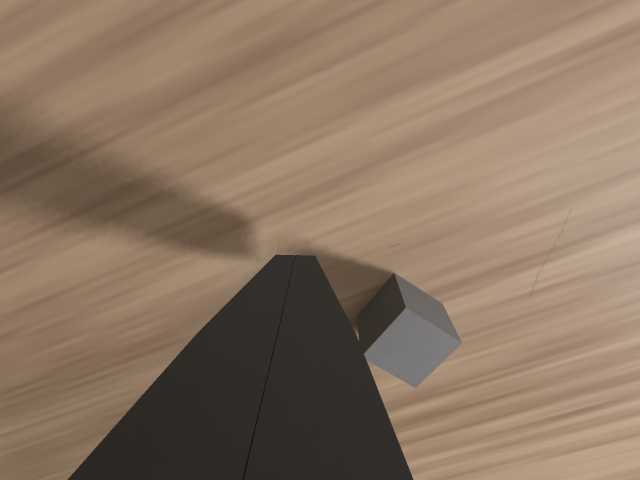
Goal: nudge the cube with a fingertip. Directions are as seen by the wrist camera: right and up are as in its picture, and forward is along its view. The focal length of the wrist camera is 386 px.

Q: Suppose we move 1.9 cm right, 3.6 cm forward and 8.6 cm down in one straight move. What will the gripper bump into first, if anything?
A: Nothing
